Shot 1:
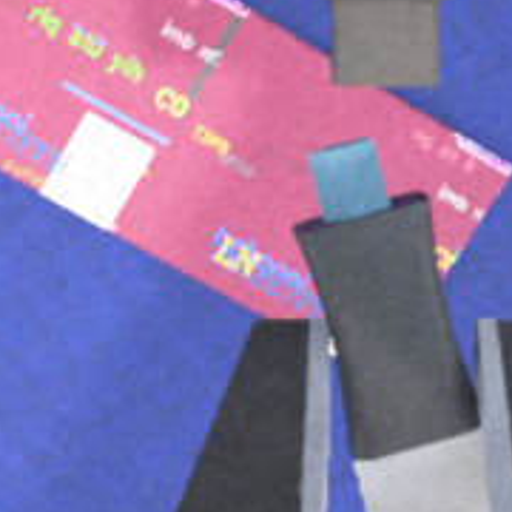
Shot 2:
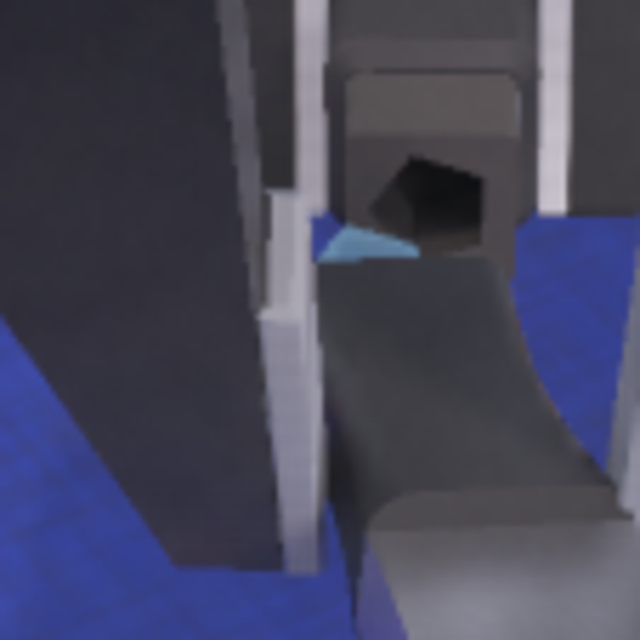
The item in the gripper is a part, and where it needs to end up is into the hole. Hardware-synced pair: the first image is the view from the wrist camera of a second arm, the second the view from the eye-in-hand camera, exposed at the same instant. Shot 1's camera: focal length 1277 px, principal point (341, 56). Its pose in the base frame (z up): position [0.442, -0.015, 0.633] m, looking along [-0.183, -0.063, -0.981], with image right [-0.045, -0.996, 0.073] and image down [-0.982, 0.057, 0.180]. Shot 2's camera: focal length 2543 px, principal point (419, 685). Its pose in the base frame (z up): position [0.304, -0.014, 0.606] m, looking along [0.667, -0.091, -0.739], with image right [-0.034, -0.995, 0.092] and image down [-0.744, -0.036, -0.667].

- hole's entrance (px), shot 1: (384, 83)
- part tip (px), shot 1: (342, 144)
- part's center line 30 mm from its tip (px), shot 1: (423, 457)
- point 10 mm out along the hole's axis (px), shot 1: (384, 192)
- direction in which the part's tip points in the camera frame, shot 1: [-0.25, -0.97, -0.02]
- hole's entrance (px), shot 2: (431, 210)
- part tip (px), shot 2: (359, 276)
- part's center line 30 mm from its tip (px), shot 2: (509, 604)
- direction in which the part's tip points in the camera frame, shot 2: [-0.24, -0.61, 0.76]
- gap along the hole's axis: 0.006 m
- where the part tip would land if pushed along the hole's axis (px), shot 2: (362, 223)
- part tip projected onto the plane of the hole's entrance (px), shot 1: (342, 83)
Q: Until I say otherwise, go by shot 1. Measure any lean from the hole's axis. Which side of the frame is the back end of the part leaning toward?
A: Right
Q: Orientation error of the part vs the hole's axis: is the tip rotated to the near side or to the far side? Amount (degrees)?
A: 0°
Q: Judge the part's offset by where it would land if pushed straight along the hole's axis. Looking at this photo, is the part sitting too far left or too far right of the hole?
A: It's sitting too far left.
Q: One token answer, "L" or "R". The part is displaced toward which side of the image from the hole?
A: L
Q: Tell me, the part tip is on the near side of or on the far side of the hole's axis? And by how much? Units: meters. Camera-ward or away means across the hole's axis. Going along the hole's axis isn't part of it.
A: far side, 0.001 m
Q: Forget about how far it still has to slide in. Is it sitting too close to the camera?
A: No
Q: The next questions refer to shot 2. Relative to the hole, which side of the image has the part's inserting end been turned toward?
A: Left
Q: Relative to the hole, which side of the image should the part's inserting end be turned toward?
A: Right
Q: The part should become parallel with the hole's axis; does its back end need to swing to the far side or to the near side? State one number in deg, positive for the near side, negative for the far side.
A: -1
